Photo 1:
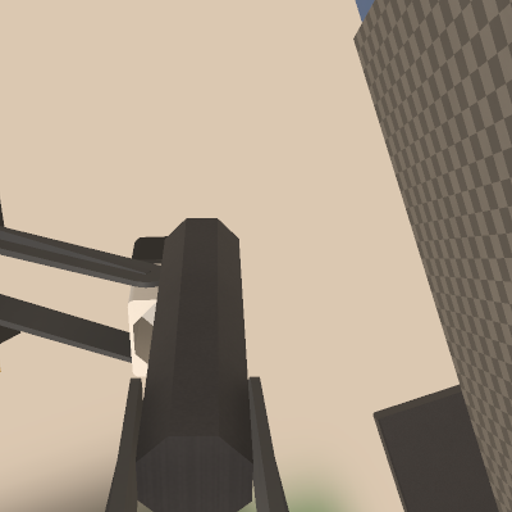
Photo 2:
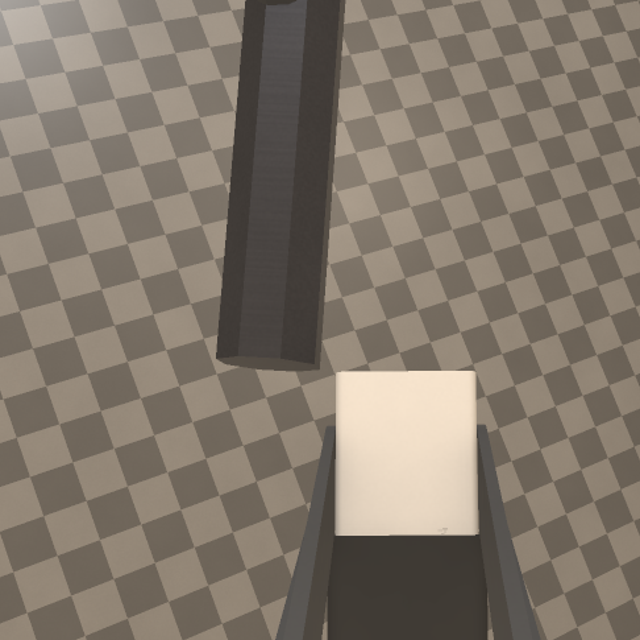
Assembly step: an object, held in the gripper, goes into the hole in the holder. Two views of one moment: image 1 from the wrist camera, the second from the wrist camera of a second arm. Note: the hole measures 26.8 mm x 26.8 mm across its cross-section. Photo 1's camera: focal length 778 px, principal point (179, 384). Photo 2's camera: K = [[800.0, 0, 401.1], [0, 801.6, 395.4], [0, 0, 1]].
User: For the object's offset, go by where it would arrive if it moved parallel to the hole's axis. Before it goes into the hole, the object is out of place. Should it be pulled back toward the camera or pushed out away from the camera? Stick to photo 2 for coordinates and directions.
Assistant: Pulled back

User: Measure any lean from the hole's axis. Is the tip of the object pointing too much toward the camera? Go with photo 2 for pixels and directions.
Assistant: No

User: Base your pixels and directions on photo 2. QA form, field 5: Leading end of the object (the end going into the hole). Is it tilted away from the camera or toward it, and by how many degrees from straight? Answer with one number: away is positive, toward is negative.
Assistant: 2°

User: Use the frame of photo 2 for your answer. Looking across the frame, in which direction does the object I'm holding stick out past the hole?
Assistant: To the left.

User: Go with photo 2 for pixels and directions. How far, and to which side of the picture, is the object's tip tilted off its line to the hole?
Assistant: 4° to the left

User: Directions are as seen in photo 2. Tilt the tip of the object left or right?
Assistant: Right

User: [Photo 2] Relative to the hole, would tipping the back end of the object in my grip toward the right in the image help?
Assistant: No
